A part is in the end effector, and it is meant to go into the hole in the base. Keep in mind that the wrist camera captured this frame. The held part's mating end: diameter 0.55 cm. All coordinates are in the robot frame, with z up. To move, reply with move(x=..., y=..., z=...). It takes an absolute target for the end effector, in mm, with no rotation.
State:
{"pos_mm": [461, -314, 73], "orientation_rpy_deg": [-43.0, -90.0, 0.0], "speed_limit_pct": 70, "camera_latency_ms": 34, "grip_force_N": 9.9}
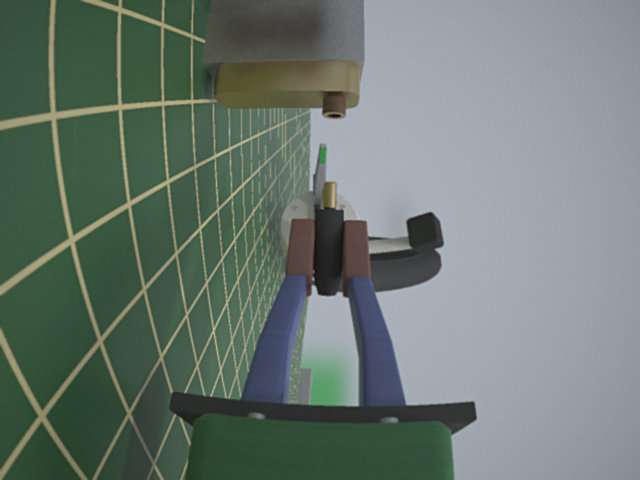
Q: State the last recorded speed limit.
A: 70%
